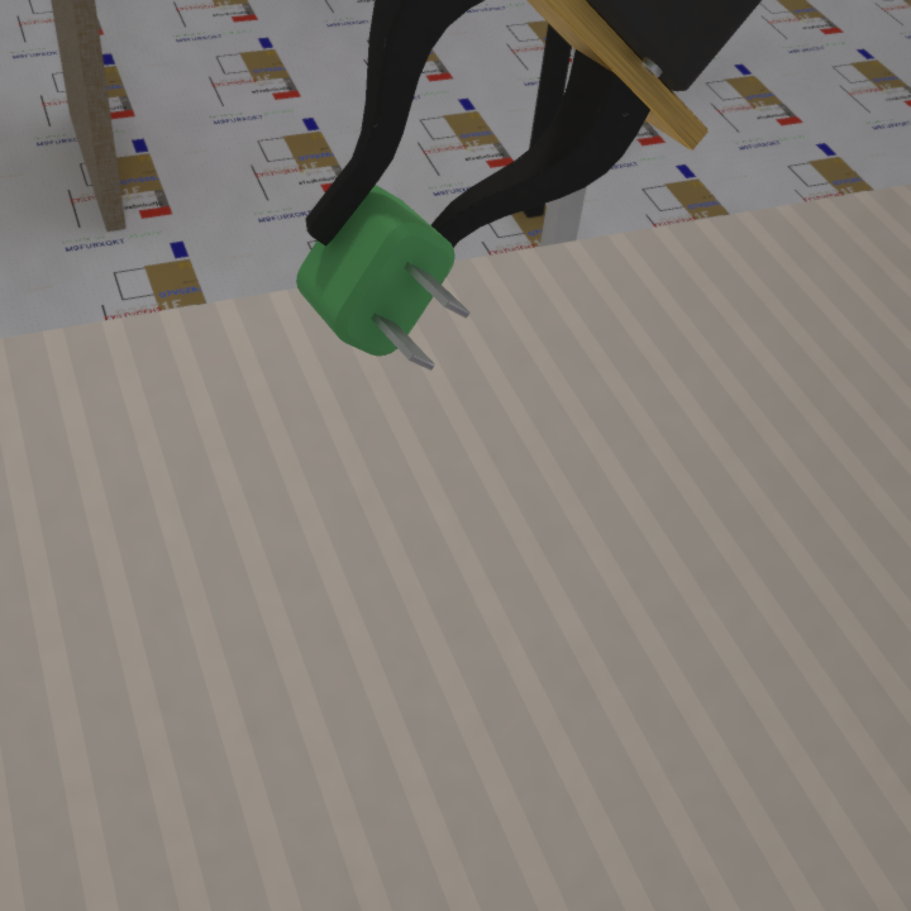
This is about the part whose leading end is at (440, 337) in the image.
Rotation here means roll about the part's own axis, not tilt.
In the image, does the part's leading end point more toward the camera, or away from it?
toward
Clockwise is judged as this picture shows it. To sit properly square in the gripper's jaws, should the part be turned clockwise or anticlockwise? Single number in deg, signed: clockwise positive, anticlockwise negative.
5
